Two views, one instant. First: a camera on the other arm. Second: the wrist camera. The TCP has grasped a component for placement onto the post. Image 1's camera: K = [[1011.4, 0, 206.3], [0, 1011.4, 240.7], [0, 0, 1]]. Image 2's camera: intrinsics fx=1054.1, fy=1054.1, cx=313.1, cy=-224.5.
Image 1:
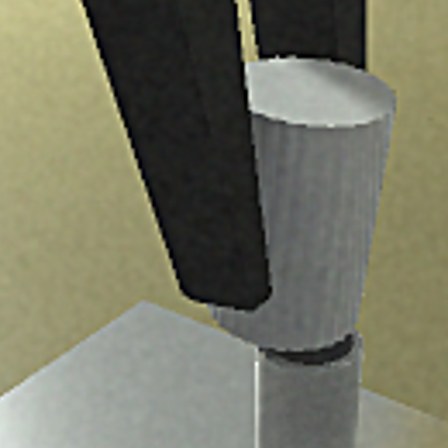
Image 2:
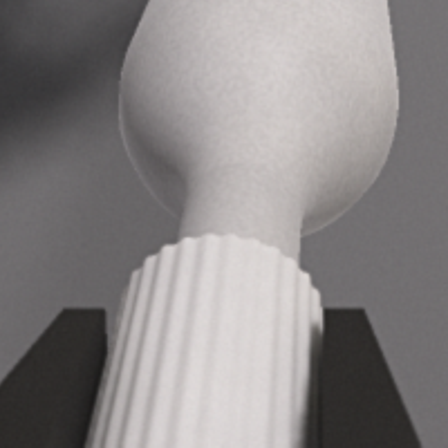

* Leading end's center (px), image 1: [282, 304]
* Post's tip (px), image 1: [309, 339]
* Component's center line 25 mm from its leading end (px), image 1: [305, 126]
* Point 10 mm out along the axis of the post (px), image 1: [312, 271]
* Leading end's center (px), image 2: [221, 319]
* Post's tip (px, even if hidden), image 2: [226, 331]
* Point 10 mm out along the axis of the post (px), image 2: [215, 410]
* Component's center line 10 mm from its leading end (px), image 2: [210, 410]
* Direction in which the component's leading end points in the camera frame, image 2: [0.01, -0.28, 0.96]
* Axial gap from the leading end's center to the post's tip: 3.7 mm
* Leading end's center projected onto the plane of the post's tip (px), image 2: [225, 293]
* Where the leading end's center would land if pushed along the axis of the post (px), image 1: [281, 328]
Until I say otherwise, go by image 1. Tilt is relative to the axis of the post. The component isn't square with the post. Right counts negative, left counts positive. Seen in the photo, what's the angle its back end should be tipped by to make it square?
4.9°
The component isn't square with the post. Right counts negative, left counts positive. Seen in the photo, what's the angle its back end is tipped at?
-4.9°
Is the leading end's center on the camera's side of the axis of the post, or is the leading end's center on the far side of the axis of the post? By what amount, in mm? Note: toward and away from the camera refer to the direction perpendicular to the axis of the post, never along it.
Far side, 2.1 mm
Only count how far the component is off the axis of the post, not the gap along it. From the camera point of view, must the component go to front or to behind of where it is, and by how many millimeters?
To front, 2.1 mm
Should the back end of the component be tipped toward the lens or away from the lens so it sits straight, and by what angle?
Away from the lens, 2.3°
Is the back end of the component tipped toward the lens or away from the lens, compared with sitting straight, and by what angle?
Toward the lens, 2.3°
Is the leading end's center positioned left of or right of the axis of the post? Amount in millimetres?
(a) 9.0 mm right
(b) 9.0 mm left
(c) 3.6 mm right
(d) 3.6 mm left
d
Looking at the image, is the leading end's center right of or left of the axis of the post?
Left
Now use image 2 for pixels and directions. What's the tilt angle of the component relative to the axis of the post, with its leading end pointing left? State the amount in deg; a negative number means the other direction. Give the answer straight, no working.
+1.3
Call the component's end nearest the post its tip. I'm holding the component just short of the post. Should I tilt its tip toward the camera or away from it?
Away from the camera.
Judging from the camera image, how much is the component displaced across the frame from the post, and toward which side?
0.6 mm toward the left
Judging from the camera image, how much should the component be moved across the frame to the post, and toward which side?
0.6 mm toward the right
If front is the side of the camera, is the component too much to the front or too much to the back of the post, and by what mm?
Too much to the front, 4.1 mm.
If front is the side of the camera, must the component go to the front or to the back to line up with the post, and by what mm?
To the back, 4.1 mm.
